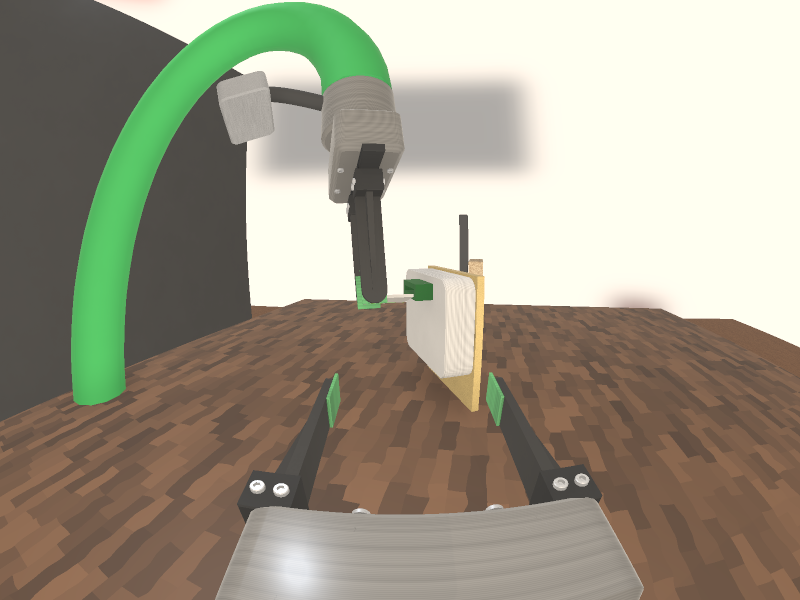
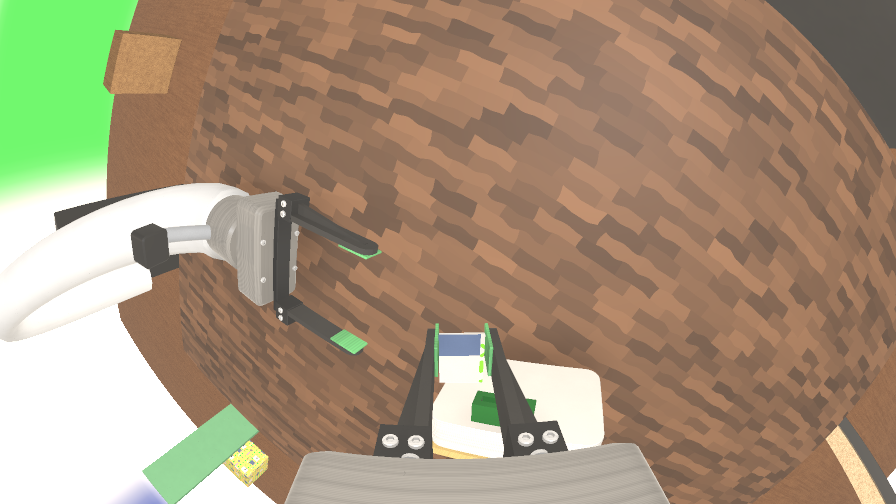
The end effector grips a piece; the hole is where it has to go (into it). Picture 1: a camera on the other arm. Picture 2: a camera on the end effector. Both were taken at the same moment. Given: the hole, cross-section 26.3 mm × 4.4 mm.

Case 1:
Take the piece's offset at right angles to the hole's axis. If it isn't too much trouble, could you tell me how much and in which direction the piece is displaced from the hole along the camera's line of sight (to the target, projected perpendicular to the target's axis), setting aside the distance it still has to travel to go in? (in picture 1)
25.5 mm toward the camera
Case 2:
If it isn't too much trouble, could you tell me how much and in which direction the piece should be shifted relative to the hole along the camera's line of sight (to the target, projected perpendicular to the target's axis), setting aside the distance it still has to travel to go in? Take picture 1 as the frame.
25.5 mm away from the camera
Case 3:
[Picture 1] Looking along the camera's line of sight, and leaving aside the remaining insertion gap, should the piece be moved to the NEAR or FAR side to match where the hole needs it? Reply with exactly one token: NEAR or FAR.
FAR
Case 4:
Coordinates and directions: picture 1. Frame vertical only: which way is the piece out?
Toward the bottom
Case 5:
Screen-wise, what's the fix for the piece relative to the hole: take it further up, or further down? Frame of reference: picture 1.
Take it further up on the screen.
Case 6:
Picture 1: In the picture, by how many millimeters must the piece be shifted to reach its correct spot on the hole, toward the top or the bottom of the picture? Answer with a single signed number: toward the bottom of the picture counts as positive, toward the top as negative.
-6.3 mm
